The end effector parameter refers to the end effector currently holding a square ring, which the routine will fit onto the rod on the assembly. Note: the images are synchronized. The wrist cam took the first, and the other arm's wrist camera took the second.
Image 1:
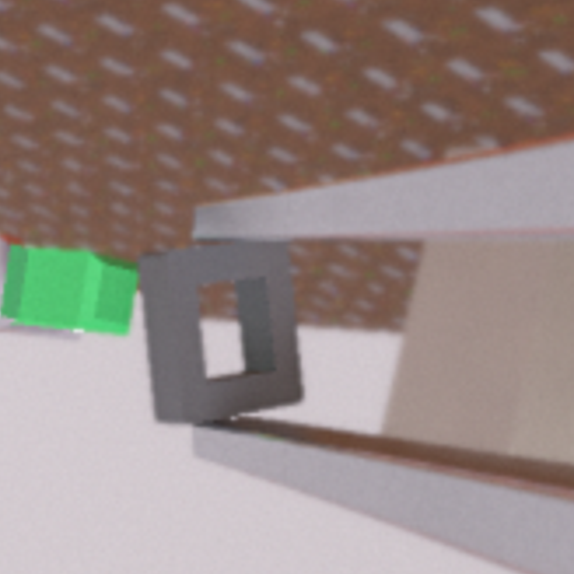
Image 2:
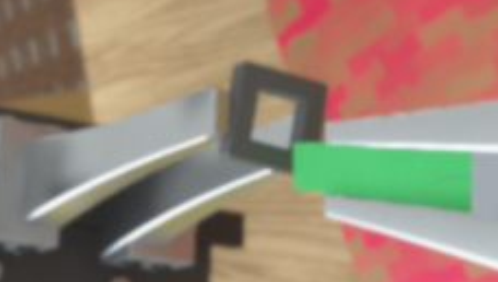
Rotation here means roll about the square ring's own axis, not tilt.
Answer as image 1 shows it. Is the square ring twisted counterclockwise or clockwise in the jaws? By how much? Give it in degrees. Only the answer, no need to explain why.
counterclockwise, 4°
